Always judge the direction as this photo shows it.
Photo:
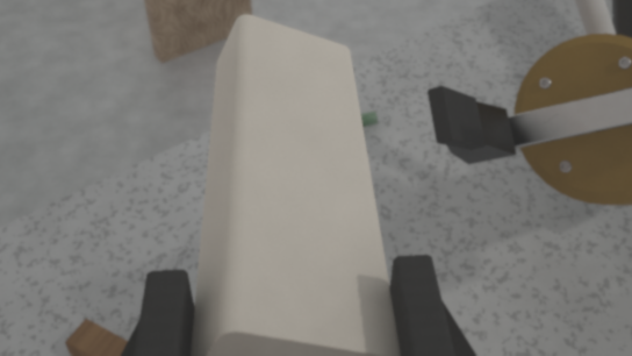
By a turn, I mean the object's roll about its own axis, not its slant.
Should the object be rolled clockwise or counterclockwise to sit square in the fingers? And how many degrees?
counterclockwise, 24°
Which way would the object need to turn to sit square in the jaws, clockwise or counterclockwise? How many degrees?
counterclockwise, 24°
